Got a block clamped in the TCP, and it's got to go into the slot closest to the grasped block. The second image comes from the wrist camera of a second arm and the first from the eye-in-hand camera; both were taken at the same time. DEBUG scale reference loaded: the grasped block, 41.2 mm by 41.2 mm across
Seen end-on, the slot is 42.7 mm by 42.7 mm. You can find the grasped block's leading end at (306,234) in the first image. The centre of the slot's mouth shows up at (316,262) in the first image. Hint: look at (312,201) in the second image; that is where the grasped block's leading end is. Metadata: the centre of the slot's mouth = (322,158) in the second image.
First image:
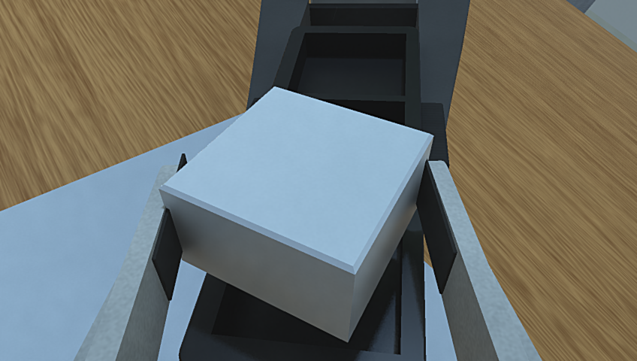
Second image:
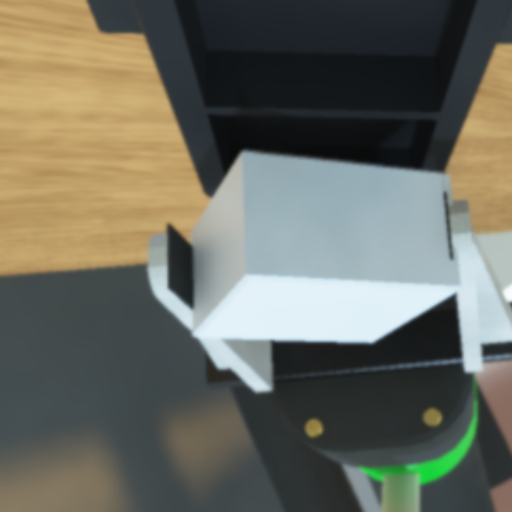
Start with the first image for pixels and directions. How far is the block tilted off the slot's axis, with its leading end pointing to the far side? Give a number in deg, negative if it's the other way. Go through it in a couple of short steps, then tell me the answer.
Leading end at (306,234)
20 mm back along its center line: (305,172)
If it were straight, that would be at (298,176)
The difference has a component of 3.5 px to the far side
At about 3.44 px/mm, that's 3.5 / 3.44 = 1.0 mm
Its rear end leans asin(1.0 / 20) = 3° that way, so its leading end points to the near side
So: -3
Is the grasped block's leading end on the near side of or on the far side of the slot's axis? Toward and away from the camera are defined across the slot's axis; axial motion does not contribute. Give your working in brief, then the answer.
The first image: leading end at (306,234), slot at (316,262)
The second image: leading end at (312,201), slot at (322,158)
Let g be the gap along the axis, d the offset away from the first image's camera, and s the offset to the right in the first image
s ≈ -1.4 mm
In the first image it looks 6.9 mm out along the axis: 0.55 g + 0.84 d + 0.01 s = 6.9
In the second image it looks 8.7 mm out along the axis: 0.94 g - 0.34 d - 0.09 s = 8.7
Solving: g = 9.8 mm, d = 1.8 mm
So: far side
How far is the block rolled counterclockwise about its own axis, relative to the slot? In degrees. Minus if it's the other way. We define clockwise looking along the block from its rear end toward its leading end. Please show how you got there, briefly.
Across its leading end, its midline runs from (238,205) to (383,266)
Matched to the slot, that would run from (226,224) to (389,243)
So it's rolled about 20° clockwise
So: -20
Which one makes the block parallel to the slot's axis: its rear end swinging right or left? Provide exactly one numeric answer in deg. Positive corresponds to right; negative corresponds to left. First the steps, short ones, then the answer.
Leading end at (306,234)
20 mm back along its center line: (305,172)
If it were straight, that would be at (298,176)
The difference has a component of 8.1 px right
At about 4.79 px/mm, that's 8.1 / 4.79 = 1.7 mm
Its rear end leans asin(1.7 / 20) = 5° that way, so its leading end points left
So: -5
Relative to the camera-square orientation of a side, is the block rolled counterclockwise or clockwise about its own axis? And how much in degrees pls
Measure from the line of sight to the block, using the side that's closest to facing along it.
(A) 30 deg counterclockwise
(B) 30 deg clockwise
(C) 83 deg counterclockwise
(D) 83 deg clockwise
B
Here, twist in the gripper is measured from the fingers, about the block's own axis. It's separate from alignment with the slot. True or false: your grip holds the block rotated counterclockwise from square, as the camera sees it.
False
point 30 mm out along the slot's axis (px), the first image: (305,181)
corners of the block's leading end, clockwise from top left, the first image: (279,160), (412,209), (345,339), (187,261)
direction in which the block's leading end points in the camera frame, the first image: [-0.01, 0.73, 0.69]
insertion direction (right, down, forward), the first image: [0.07, 0.68, 0.73]
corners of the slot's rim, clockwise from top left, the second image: (207,114), (438,119), (413,193), (228,189)
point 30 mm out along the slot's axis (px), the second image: (320,299)
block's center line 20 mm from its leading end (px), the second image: (318,295)
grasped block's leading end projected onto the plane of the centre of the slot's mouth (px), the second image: (313,155)
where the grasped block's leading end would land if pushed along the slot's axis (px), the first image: (310,257)
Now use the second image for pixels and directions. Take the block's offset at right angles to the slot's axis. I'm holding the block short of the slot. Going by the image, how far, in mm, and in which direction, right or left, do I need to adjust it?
1.9 mm, right
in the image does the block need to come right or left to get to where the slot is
right
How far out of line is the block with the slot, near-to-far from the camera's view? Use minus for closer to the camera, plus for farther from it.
-1.4 mm
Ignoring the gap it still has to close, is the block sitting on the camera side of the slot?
Yes
